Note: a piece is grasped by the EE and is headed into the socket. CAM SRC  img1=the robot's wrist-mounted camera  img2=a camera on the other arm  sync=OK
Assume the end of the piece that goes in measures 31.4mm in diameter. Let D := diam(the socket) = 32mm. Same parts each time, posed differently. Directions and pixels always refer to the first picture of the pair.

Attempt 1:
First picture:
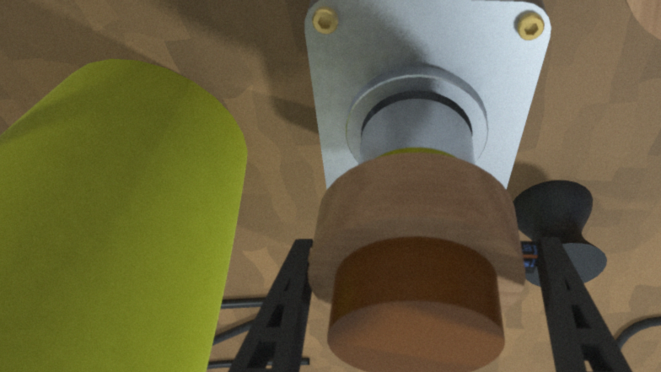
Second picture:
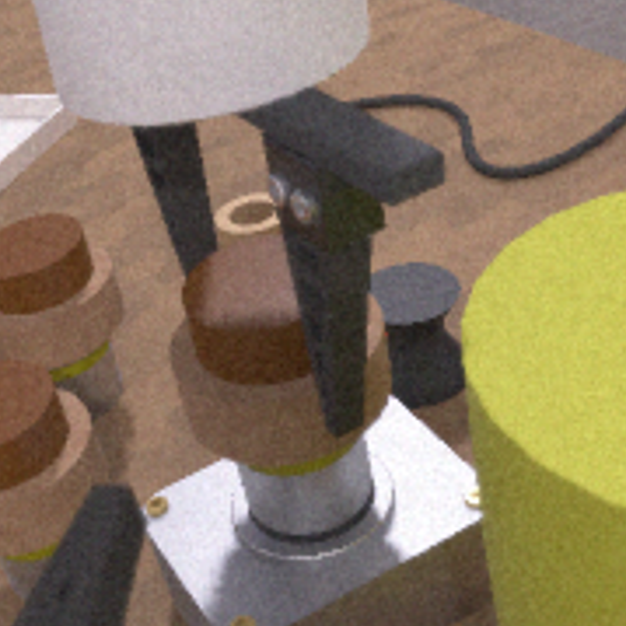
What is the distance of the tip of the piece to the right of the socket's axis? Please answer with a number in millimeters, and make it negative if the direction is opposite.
0.0
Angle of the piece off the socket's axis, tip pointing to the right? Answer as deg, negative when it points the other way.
0
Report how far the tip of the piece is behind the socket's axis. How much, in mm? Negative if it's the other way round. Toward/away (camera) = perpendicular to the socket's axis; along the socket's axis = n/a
0.0
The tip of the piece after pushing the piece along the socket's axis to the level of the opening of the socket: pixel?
(416, 138)
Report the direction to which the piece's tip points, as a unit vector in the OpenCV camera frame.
[0.03, -0.78, 0.63]
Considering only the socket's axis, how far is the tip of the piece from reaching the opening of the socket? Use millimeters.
2.0 mm

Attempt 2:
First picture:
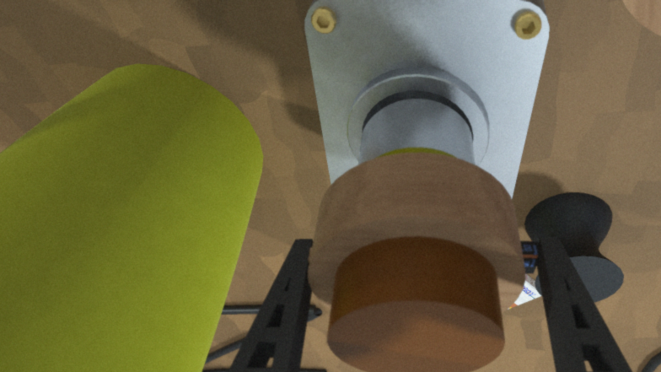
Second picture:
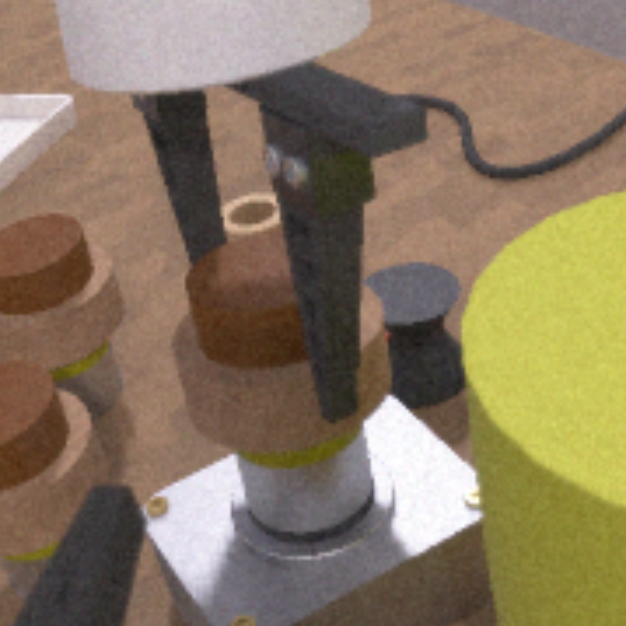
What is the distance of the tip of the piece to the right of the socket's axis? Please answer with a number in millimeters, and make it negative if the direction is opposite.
0.0
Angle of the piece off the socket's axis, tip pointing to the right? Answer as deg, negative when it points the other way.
-5
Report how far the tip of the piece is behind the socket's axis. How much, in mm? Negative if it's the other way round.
-0.1
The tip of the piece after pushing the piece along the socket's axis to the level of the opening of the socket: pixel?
(416, 139)
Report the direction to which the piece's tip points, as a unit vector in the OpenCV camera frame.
[0.03, -0.78, 0.63]
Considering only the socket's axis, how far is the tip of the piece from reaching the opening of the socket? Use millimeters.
1.5 mm

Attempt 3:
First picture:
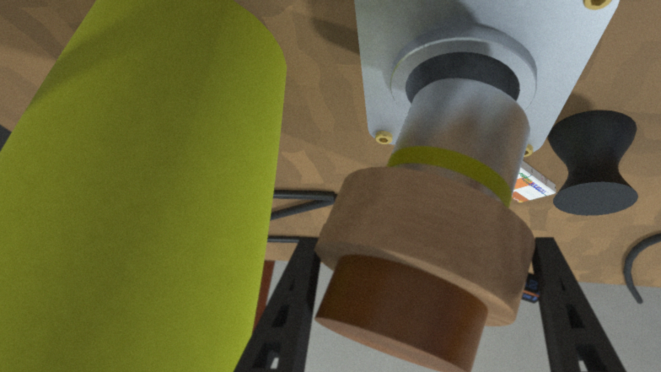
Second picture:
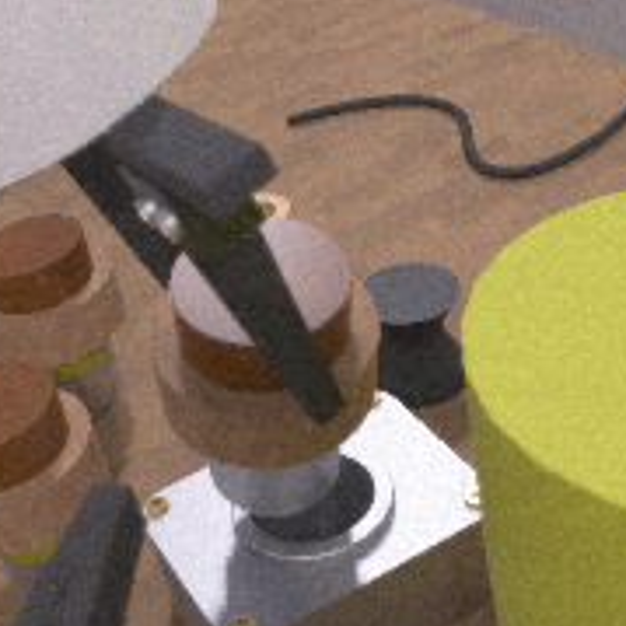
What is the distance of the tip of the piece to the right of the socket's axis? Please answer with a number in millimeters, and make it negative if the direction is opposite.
+2.9
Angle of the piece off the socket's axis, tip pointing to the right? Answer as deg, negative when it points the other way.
+13
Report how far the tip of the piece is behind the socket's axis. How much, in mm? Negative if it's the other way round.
-6.0
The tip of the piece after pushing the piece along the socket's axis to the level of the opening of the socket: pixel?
(473, 78)
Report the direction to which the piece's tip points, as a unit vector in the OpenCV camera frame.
[0.34, -0.88, 0.32]
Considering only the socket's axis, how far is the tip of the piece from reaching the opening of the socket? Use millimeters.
12.7 mm

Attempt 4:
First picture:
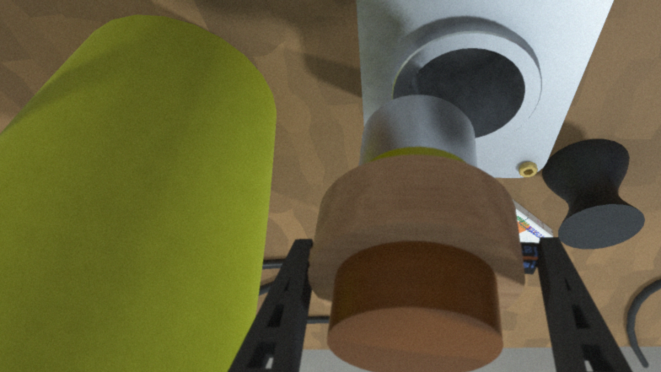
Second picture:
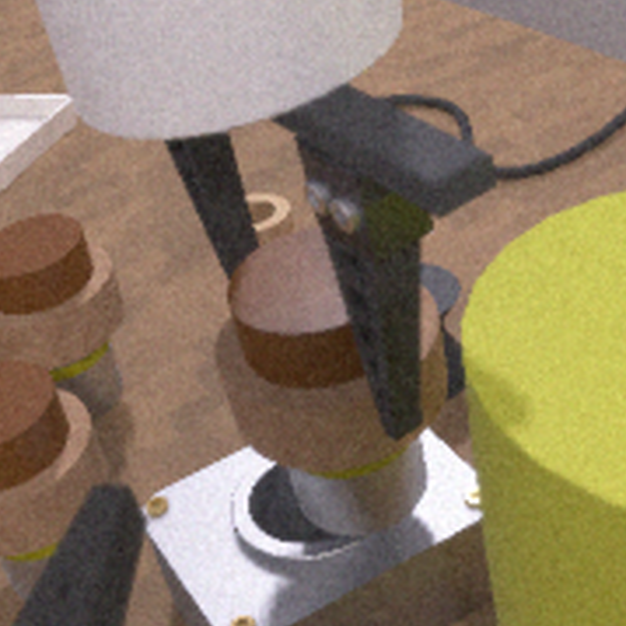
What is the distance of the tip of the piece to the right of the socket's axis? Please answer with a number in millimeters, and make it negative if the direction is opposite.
-13.5
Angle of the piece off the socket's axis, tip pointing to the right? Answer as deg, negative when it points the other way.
+1
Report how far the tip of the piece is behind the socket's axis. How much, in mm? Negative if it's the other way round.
+6.8
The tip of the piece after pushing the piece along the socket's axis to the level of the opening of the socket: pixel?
(418, 120)
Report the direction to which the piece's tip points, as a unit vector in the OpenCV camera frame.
[0.04, -0.80, 0.59]
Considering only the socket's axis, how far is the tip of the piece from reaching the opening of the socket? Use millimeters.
7.2 mm

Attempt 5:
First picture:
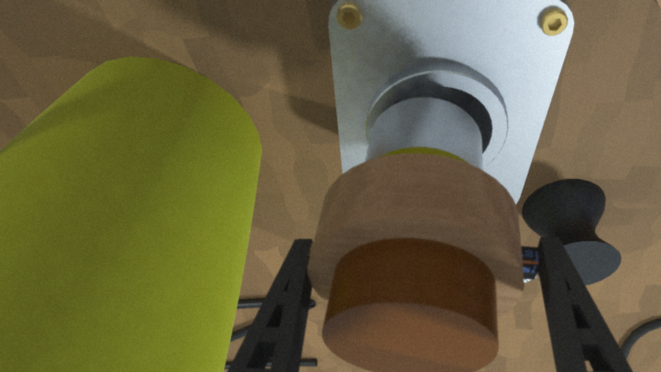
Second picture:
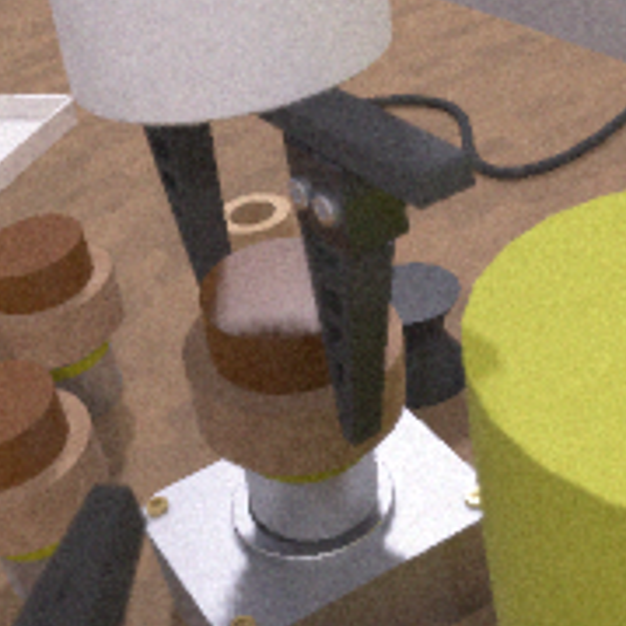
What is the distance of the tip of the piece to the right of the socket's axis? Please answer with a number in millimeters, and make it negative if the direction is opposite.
-3.1
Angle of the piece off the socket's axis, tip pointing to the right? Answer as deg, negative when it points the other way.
+4
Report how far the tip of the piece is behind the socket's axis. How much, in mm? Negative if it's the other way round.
-0.5
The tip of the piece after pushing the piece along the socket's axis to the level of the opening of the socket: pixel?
(425, 133)
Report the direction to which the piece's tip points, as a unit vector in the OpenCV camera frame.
[0.10, -0.79, 0.61]
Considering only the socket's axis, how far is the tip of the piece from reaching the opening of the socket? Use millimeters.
3.4 mm

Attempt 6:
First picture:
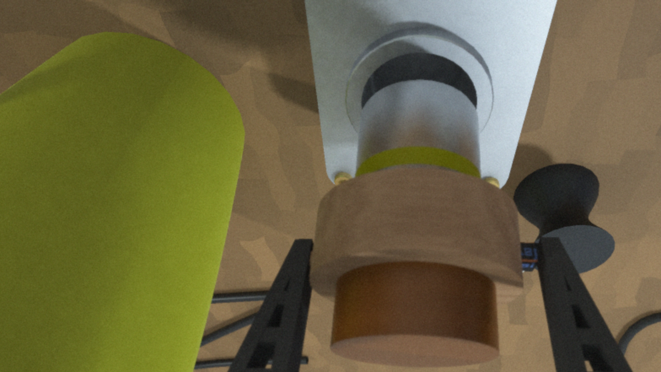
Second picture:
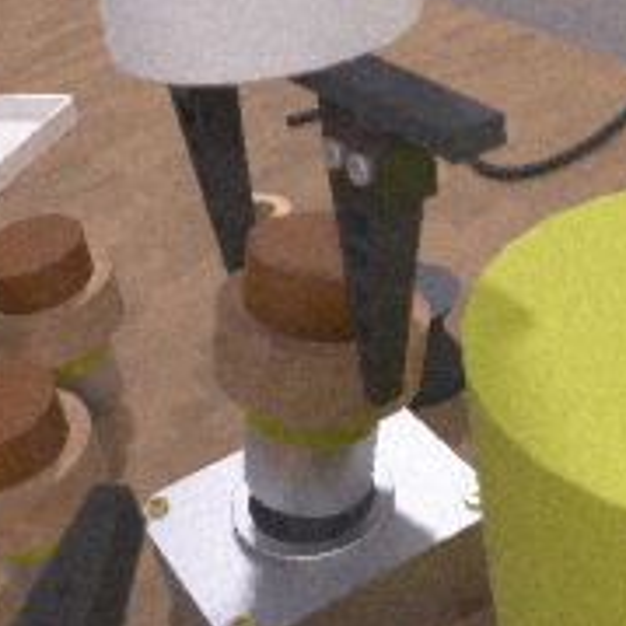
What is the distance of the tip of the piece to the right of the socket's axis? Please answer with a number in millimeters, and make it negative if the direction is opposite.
0.0
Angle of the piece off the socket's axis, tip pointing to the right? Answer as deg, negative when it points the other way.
+1
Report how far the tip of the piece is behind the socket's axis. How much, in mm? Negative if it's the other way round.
0.0
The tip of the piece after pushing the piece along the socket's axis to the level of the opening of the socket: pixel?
(418, 106)
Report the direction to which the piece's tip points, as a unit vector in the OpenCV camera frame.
[0.04, -0.90, 0.43]
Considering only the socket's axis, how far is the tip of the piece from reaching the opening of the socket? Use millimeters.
5.8 mm
